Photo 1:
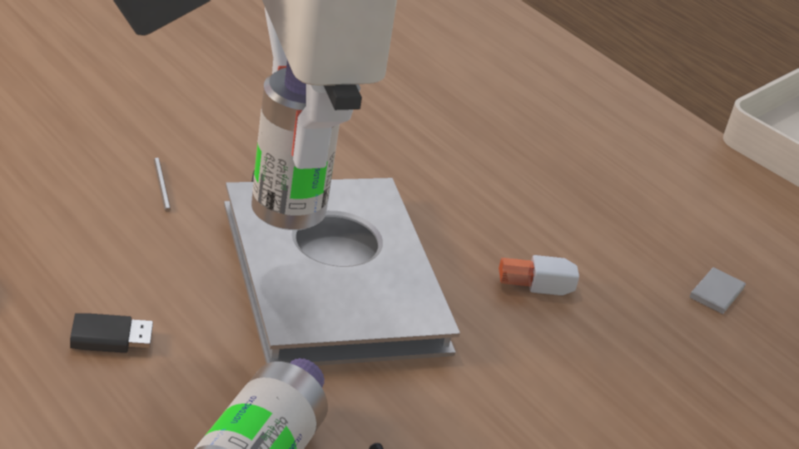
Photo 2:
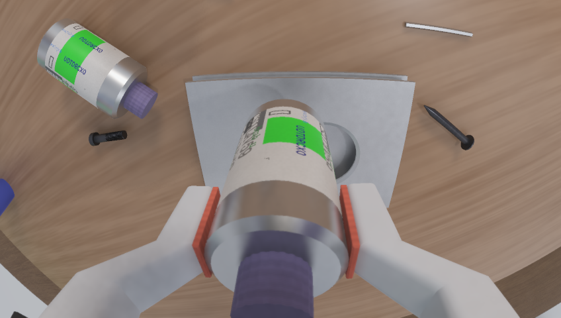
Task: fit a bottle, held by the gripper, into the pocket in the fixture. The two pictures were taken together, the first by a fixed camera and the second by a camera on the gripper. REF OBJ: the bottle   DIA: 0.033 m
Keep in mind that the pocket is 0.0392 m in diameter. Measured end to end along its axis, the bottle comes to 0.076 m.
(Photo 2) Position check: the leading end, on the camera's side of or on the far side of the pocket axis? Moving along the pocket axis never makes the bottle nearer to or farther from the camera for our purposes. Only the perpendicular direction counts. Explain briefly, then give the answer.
Photo 2: leading end at (284, 135), pocket at (322, 157)
Photo 1: leading end at (288, 210), pocket at (337, 237)
Let g be the gap along the axis, d the offset away from photo 2's camera, and s the offset to the right in photo 2
s ≈ -16.7 mm
In photo 2 it looks -10.8 mm out along the axis: 0.54 g + 0.84 d + 0.08 s = -10.8
In photo 1 it looks 8.7 mm out along the axis: 0.8 g + 0.23 d + 0.55 s = 8.7
Solving: g = 31.4 mm, d = -31.5 mm
So: Camera's side

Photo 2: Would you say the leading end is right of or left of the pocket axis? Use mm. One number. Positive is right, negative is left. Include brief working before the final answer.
Leading end at (284, 135), pocket at (322, 157)
Gap along the axis ≈ 31.7 mm
Pushed straight in, it lands at (286, 106)
Its miss has a component of 31.6 px left
Scale that way ≈ 1.89 px/mm
Offset = 31.6 / 1.89 = 16.7 mm
So: -16.7
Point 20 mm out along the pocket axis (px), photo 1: (343, 203)
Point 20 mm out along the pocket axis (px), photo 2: (325, 179)
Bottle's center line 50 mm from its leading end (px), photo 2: (278, 228)
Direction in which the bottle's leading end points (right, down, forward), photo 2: [0.05, -0.54, 0.84]
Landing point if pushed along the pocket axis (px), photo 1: (281, 266)
